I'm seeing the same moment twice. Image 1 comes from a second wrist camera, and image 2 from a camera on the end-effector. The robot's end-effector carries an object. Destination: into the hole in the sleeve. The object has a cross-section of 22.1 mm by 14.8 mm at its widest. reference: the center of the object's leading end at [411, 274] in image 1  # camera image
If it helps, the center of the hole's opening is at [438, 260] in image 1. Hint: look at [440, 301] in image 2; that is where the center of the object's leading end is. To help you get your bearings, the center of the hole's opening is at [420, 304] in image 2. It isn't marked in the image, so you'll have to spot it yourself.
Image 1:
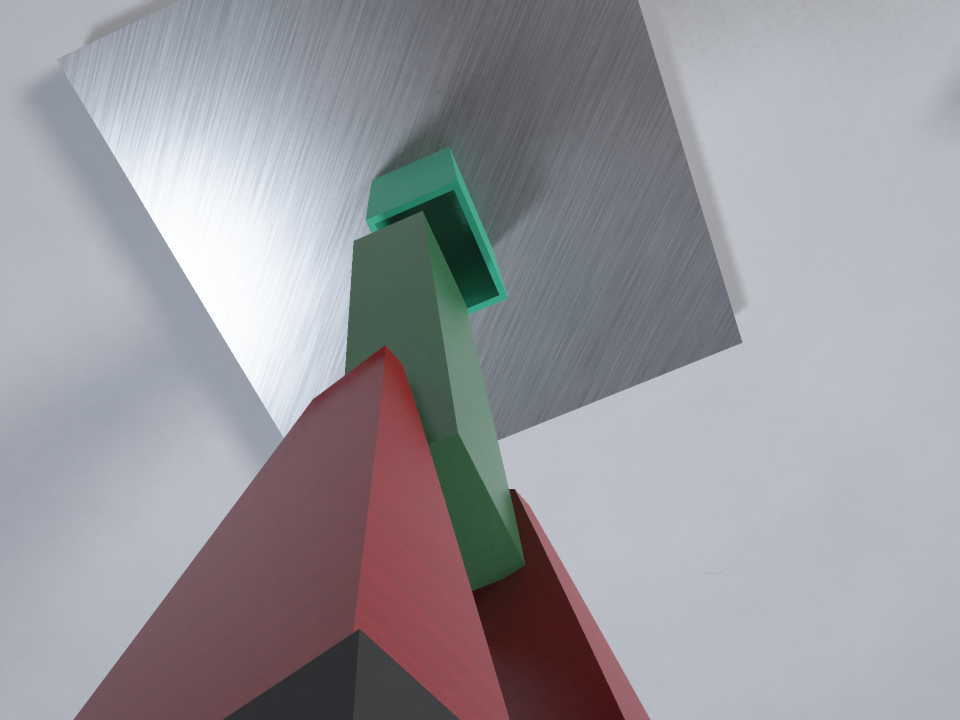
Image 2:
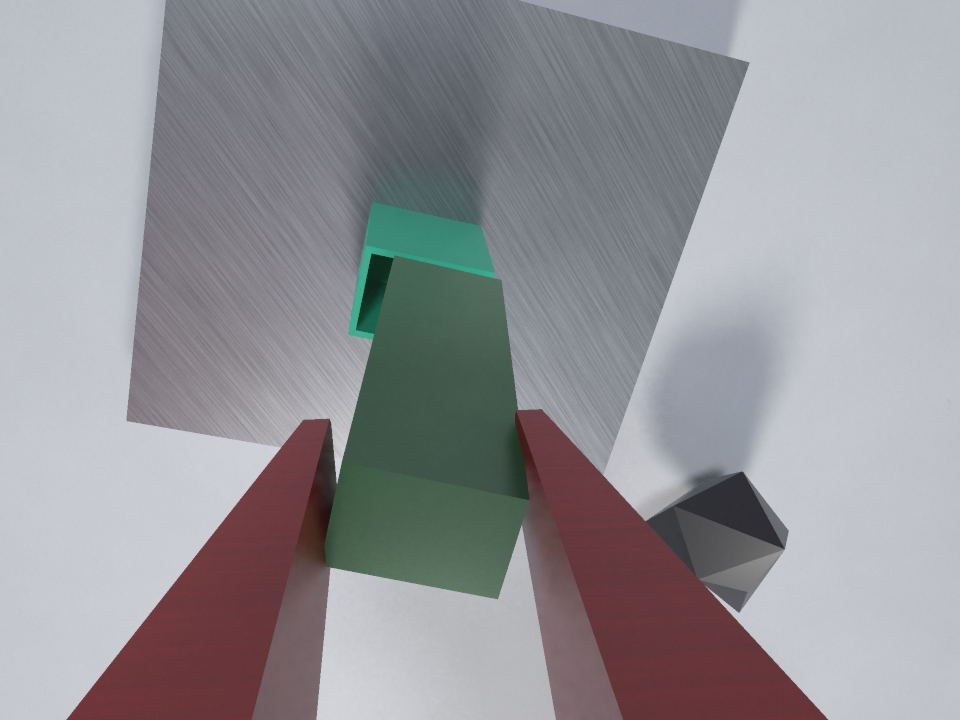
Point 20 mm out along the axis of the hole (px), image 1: [442, 292]
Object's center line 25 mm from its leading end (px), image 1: [416, 327]
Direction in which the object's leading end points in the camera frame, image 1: [-0.10, -0.46, 0.88]
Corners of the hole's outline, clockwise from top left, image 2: [371, 253], [487, 277], [467, 352], [355, 330]
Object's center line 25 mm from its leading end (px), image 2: [436, 349]
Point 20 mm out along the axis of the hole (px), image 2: [422, 340]
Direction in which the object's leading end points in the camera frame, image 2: [-0.01, -0.41, 0.91]
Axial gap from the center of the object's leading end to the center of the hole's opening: 10 mm
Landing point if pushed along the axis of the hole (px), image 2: [438, 284]
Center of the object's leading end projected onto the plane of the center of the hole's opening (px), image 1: [411, 258]

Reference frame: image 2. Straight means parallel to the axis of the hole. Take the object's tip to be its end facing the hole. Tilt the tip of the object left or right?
Left

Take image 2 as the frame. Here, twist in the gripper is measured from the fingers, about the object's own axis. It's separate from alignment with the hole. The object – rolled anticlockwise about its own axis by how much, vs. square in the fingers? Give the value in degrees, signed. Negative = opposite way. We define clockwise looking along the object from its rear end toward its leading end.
-14

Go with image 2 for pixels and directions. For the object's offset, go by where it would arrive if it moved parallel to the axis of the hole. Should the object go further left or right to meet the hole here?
left

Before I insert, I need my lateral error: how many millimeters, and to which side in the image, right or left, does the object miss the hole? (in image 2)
4 mm, right

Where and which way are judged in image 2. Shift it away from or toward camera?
Away

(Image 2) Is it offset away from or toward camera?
Toward

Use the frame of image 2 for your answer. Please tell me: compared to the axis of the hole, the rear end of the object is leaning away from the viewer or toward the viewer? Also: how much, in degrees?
1° toward

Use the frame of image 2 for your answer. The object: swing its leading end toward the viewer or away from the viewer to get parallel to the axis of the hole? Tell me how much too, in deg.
1° toward
